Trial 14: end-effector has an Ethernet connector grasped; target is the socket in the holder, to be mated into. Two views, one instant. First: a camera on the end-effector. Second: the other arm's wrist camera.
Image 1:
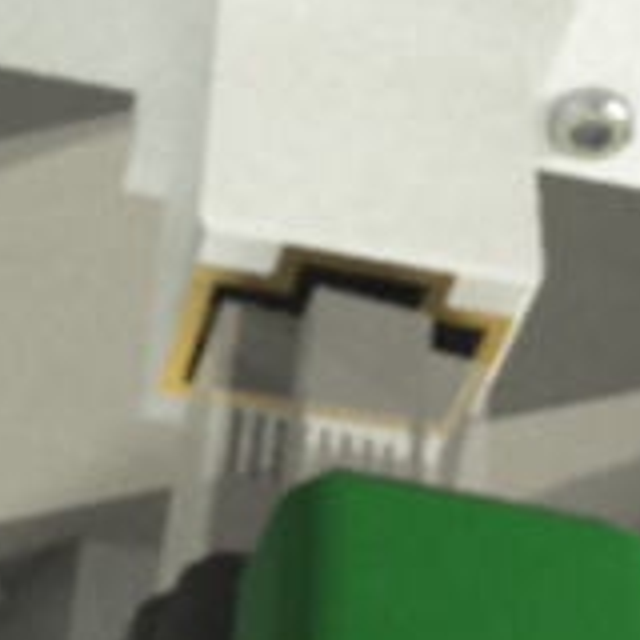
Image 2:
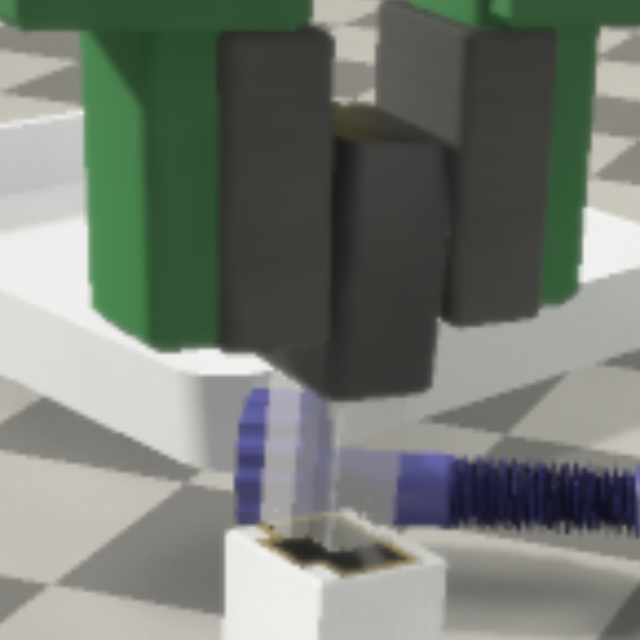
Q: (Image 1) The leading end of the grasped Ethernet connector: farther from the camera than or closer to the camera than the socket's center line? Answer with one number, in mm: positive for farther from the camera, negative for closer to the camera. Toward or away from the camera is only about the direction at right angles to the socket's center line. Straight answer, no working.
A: -2
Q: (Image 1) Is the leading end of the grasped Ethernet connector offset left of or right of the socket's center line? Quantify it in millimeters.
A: 0 mm
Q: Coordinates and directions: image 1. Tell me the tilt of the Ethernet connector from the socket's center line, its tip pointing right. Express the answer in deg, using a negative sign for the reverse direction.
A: +3
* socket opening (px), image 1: (333, 354)
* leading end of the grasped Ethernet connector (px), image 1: (336, 374)
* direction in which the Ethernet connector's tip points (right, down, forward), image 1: [0.05, -0.69, 0.72]
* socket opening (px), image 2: (337, 543)
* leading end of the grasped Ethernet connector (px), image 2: (326, 523)
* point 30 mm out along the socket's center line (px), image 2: (354, 226)
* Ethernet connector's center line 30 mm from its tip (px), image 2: (354, 206)
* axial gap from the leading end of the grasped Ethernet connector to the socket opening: 2 mm
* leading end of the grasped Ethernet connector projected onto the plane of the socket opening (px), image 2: (325, 546)
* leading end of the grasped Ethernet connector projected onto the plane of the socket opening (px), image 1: (338, 333)
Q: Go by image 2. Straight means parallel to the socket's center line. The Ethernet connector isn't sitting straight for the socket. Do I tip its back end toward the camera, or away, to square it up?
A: Away
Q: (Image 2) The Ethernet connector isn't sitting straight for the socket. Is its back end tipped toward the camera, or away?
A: Toward
